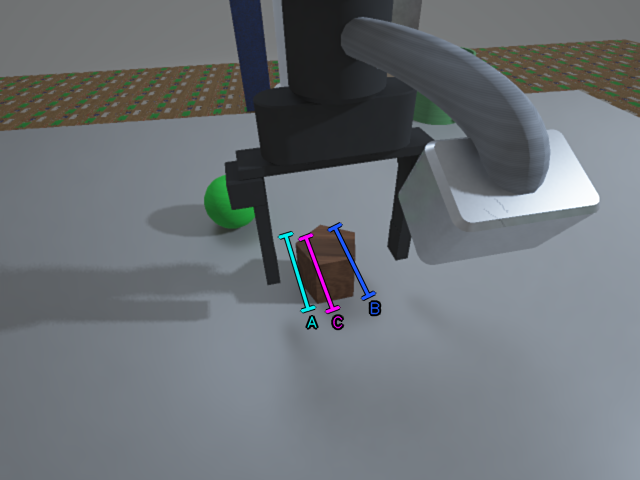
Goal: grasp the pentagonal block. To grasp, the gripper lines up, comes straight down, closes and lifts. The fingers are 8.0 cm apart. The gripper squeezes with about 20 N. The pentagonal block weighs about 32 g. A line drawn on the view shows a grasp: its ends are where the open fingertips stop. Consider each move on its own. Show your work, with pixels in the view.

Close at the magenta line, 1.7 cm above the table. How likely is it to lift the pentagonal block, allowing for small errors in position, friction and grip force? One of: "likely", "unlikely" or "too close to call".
Open fingertips: (305, 237) and (332, 309)
Way in: clear.
The fingers overlap it by 2.3 cm from their tips.
Width at the pads: 4.1 cm
Once gripped, the pads press on it about 20° from head-on.
Weight: about 32 g
Center of mass: (328, 263), 0.9 cm horizontally from the middle of where it's gripped
The pads can hold that.
Answer: likely

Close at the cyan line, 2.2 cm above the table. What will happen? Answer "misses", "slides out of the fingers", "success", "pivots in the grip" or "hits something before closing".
Open fingertips: (285, 235) and (308, 309)
Way in: clear.
The fingers overlap it by 1.8 cm from their tips.
They meet a corner or a slope.
That's too steep for friction to hold.
Answer: slides out of the fingers
